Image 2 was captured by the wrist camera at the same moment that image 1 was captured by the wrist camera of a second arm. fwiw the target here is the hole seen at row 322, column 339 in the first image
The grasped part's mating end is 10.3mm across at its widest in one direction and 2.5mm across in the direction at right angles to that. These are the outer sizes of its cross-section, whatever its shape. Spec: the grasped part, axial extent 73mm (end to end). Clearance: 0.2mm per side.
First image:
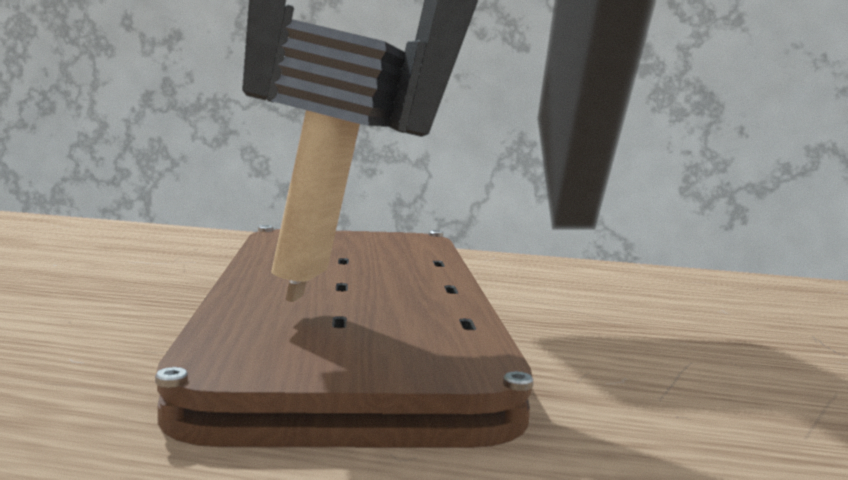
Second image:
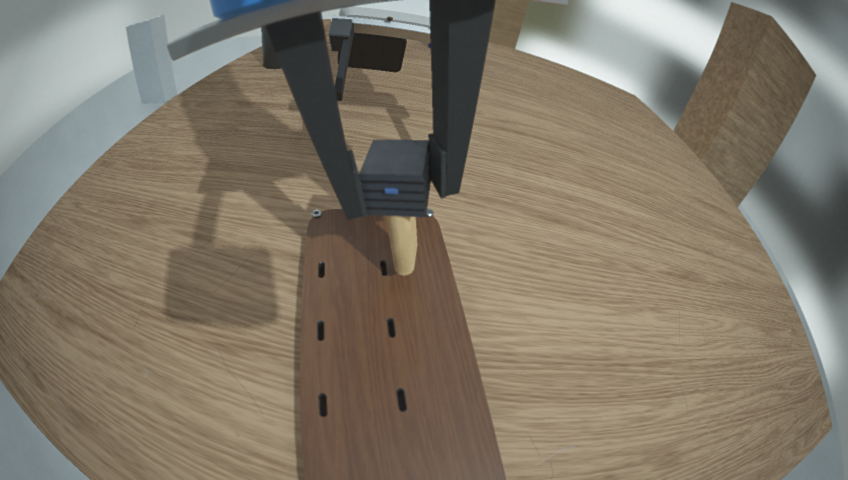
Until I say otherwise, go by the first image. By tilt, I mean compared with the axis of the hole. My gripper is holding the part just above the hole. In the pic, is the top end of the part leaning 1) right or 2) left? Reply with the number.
1
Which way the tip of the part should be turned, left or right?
It should be turned to the right.
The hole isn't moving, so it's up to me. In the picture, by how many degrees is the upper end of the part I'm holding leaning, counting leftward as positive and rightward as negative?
-11°
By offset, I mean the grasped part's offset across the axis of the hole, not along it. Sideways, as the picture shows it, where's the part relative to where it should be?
Too far left
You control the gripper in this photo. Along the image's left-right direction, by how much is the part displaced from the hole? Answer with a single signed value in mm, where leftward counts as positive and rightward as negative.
+12.6 mm
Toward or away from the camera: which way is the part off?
Away from the camera
